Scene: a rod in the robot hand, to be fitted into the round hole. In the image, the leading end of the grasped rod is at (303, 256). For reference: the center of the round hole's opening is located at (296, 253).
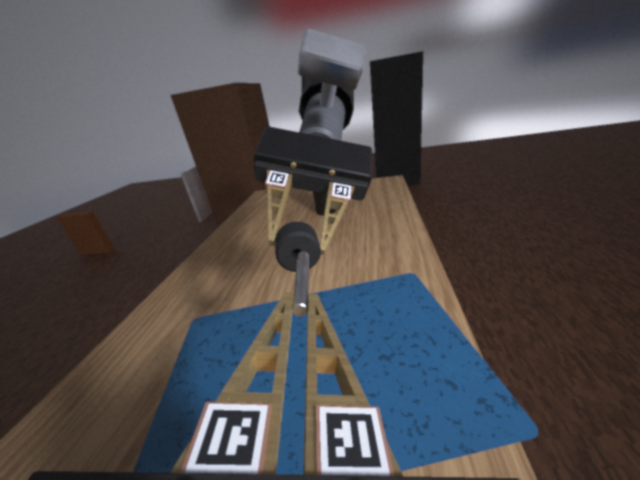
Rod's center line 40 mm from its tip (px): (300, 298)
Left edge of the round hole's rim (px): (291, 254)
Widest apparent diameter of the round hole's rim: 12 px
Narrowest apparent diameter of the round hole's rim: 10 px
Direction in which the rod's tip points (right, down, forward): [-0.02, -0.42, 0.91]
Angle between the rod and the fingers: 0.0°
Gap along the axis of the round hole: 28 mm
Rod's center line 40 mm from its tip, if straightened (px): (310, 298)
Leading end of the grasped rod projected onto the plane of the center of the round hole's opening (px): (299, 236)
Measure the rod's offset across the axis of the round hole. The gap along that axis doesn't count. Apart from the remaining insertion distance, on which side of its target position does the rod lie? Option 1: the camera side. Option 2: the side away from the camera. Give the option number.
1
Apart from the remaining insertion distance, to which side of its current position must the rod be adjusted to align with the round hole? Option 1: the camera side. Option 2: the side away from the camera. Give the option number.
2
